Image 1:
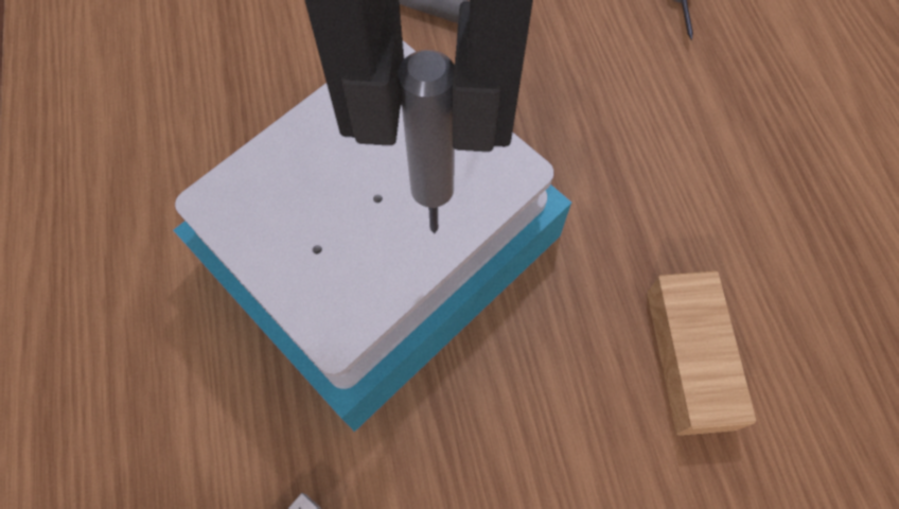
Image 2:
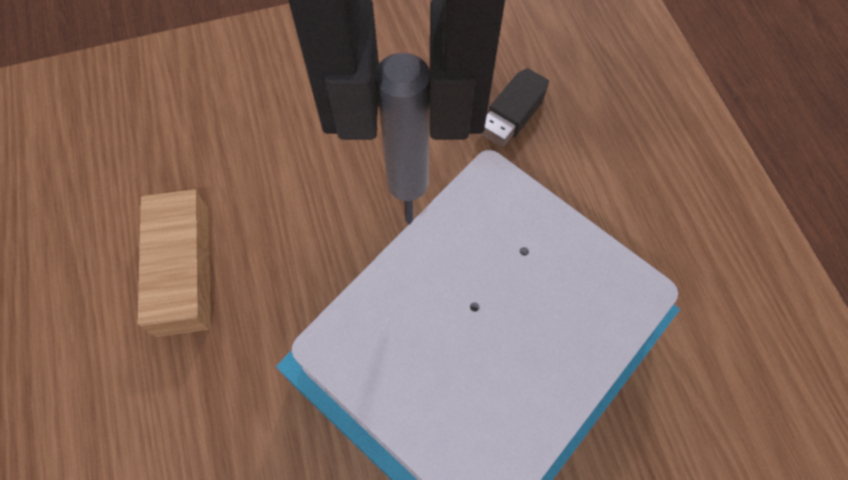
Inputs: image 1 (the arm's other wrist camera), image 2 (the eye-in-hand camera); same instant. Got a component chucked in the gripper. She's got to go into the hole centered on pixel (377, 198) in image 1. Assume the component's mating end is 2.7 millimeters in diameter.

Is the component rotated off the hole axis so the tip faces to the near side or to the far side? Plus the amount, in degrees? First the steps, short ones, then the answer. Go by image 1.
If it were straight, the component would be seen about 25° from end-on
It's seen about 25° from end-on
Its tail end leans 25 - 25 = 0°
So: 0°
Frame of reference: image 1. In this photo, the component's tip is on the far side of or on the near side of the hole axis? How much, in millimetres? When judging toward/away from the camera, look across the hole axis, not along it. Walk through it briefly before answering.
Image 1: tip at (434, 233), hole at (377, 198)
Image 2: tip at (409, 224), hole at (474, 307)
Let g be the gap along the axis, d the offset away from image 1's camera, and s the offset to the right in image 1
s ≈ 15.9 mm
In image 1 it looks -13.7 mm out along the axis: 0.47 g + 0.88 d - 0.06 s = -13.7
In image 2 it looks 19.1 mm out along the axis: 0.31 g - 0.81 d - 0.49 s = 19.1
Solving: g = 20.4 mm, d = -25.4 mm
So: 25.4 mm to the near side
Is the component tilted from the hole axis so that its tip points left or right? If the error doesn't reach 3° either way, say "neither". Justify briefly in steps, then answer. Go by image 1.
Tip at (434, 233)
50 mm back along its center line: (430, 141)
If it were straight, that would be at (427, 143)
The difference has a component of 2.8 px right
At about 4.35 px/mm, that's 2.8 / 4.35 = 0.6 mm
Its tail end leans asin(0.6 / 50) = 1° that way, so its tip points left
So: neither
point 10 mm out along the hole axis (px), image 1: (374, 184)
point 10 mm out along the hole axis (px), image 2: (477, 297)
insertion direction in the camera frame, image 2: [-0.01, 0.41, 0.91]
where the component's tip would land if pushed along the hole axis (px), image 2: (410, 249)
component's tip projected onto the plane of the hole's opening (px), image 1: (436, 259)
